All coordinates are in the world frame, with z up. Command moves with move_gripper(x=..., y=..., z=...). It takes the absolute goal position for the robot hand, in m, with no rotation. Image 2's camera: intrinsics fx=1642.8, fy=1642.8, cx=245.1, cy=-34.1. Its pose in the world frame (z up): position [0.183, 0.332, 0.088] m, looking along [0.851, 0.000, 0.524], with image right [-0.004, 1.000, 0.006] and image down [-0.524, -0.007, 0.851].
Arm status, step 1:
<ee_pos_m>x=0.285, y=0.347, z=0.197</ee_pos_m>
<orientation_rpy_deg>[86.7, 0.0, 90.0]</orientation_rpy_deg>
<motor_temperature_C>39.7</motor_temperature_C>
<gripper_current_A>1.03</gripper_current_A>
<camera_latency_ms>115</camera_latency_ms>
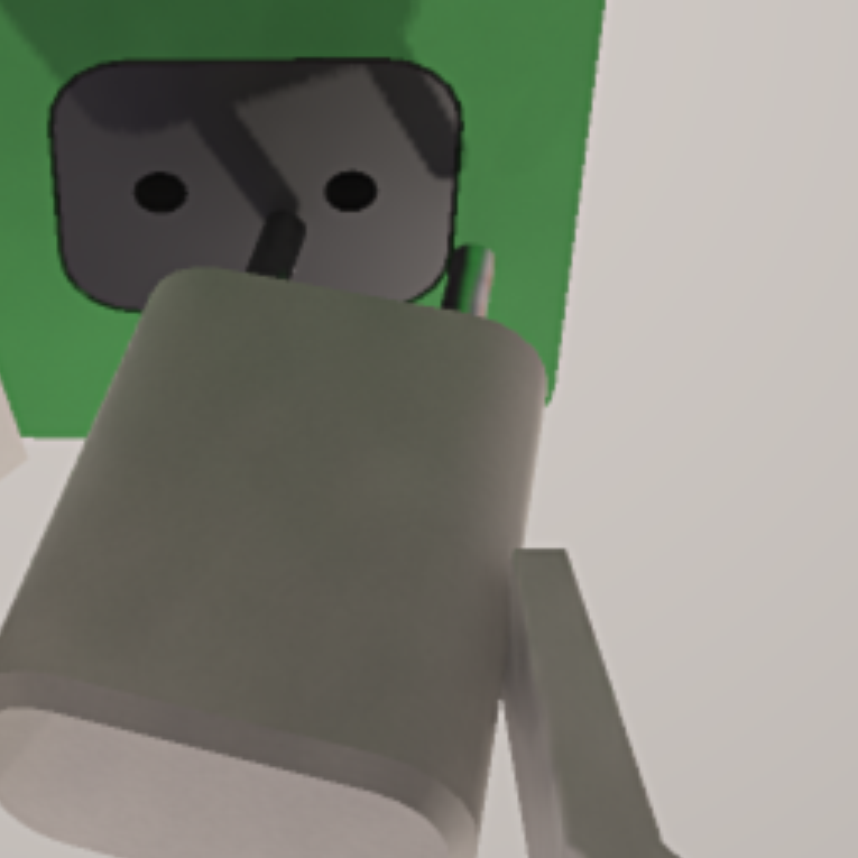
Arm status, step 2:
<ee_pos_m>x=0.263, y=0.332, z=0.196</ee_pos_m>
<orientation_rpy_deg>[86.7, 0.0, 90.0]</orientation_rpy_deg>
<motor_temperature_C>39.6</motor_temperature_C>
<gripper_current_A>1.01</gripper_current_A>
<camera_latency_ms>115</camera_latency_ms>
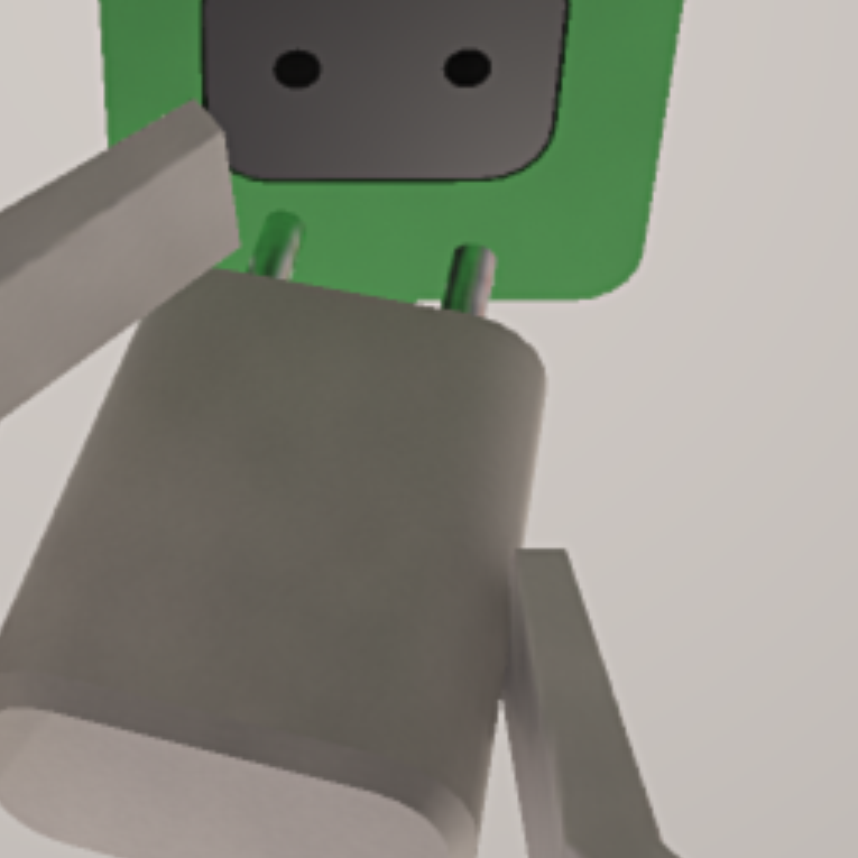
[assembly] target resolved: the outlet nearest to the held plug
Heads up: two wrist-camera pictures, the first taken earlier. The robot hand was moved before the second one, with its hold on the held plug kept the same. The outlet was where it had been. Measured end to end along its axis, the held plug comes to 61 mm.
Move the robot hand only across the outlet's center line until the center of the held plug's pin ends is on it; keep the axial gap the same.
move_gripper(x=0.263, y=0.334, z=0.193)
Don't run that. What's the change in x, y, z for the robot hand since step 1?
x=-0.022, y=-0.015, z=-0.001
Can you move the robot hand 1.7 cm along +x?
move_gripper(x=0.280, y=0.332, z=0.196)
